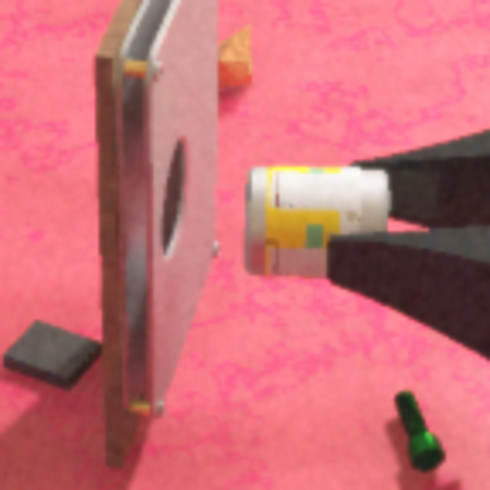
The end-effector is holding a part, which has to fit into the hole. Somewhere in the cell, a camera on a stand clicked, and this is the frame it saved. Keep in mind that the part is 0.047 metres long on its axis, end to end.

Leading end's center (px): (245, 220)
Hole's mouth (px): (175, 198)
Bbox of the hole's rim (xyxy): [163, 140, 188, 255]
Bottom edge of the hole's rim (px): (168, 255)
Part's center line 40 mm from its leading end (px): (366, 224)
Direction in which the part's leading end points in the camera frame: [-0.99, -0.03, 0.11]
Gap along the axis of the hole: 24 mm
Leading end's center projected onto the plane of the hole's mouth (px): (175, 211)
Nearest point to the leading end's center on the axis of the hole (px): (246, 207)
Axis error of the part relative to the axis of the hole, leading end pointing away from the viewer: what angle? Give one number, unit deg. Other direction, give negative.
-7
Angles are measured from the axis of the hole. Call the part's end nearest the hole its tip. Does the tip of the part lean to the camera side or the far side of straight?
It leans to the camera side, by 7°.
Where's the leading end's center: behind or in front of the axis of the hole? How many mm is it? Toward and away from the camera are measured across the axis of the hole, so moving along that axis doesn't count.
Unclear from this view: somewhere between 7 mm in front and 19 mm behind. A closer look or another angle would help.
